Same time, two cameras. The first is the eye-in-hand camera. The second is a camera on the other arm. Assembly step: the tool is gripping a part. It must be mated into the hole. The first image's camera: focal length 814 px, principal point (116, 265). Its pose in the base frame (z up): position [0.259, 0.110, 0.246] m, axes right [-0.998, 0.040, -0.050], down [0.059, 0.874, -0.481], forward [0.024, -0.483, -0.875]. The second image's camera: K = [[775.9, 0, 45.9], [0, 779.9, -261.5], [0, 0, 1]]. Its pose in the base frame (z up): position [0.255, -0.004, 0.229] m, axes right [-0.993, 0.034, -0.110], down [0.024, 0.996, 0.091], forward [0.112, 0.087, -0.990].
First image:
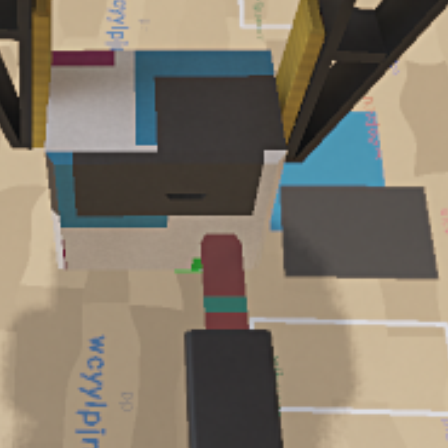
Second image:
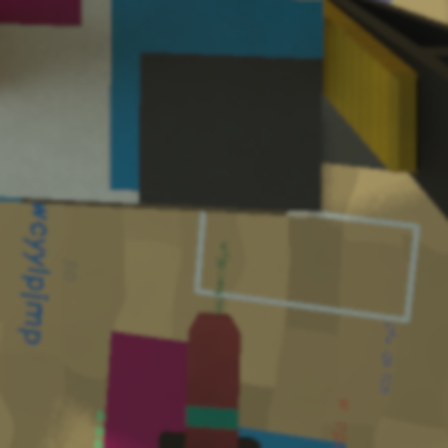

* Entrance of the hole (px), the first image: (186, 196)
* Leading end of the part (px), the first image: (219, 235)
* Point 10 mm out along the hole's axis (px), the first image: (190, 256)
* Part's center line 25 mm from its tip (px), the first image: (234, 428)
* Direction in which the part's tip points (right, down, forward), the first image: [0.00, -0.86, 0.50]
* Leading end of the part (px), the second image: (214, 315)
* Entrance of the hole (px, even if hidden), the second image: (175, 172)
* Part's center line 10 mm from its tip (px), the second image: (211, 413)
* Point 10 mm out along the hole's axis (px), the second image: (174, 269)
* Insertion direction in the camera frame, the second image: [0.01, -1.00, 0.01]
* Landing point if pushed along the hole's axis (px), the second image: (215, 204)
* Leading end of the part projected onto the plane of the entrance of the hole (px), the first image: (213, 170)

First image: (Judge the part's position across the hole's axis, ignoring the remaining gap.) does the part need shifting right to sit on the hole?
no

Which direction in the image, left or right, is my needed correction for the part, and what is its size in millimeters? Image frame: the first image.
Left, 4 mm

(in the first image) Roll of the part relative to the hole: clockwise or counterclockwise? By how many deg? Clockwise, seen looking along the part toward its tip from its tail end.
0 degrees

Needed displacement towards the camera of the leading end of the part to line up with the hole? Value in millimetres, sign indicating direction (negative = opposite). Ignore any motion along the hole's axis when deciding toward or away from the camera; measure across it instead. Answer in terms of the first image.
-5

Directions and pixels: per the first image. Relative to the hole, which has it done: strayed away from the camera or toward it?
toward

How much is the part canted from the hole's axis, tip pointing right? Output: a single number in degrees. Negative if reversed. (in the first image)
+1

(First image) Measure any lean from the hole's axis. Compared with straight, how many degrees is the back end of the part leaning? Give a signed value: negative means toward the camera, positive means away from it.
+4°

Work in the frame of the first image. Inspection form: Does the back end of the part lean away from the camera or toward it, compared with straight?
The back end leans 4° away from the camera.

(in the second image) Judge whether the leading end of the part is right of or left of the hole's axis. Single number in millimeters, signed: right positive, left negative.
+4

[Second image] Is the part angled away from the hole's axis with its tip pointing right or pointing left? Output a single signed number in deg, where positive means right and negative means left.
+1

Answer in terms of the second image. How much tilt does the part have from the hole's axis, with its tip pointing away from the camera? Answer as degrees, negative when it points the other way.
-4
